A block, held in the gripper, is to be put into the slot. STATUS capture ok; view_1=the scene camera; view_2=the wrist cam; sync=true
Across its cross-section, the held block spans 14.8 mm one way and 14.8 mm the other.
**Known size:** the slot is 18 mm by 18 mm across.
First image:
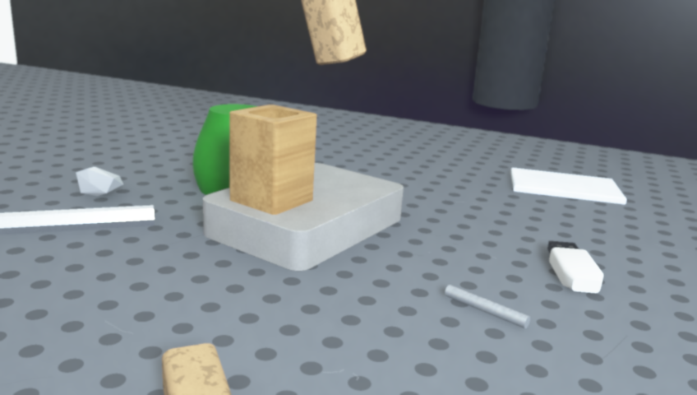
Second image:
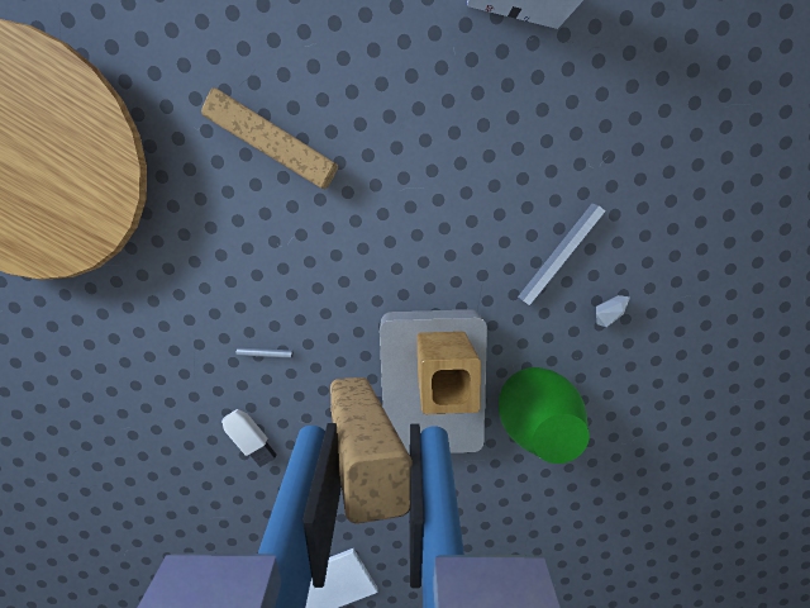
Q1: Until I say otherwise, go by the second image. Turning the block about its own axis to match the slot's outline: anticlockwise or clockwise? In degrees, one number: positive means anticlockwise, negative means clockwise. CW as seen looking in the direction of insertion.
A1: 2
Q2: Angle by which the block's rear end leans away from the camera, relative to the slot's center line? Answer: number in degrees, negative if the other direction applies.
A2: -10
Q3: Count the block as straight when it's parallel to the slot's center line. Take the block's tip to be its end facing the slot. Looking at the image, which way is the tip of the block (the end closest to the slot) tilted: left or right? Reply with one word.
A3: left
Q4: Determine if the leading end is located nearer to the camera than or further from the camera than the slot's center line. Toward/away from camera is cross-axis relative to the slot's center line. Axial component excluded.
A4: nearer
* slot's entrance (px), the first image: (273, 112)
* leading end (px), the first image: (341, 58)
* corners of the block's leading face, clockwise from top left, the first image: (317, 65), (338, 56), (366, 52), (345, 61)
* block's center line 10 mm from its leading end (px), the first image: (335, 31)
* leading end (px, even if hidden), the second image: (350, 396)
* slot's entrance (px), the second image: (451, 387)
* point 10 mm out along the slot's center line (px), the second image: (454, 397)
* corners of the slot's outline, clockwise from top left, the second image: (431, 370), (470, 368), (470, 404), (432, 405)
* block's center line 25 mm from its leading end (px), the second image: (357, 419)
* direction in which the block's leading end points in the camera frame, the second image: [-0.23, -0.06, 0.97]
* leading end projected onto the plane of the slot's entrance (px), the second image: (357, 366)
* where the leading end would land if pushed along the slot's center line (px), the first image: (337, 135)
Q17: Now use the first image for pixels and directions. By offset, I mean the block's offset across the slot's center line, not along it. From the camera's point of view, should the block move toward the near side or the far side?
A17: Toward the far side.
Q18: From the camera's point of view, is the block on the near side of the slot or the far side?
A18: The near side.
